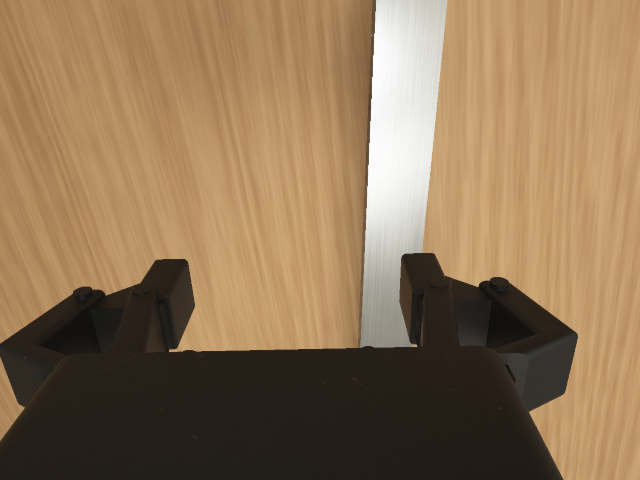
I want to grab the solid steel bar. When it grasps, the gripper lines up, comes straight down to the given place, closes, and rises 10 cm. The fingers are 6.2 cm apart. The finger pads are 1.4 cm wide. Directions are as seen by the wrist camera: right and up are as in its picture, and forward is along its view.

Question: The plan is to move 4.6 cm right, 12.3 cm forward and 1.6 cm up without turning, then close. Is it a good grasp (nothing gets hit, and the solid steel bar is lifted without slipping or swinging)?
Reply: Yes

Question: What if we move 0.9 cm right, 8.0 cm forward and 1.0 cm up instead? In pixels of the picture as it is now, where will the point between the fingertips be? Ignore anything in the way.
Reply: [324, 245]

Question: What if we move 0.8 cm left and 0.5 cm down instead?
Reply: [270, 299]
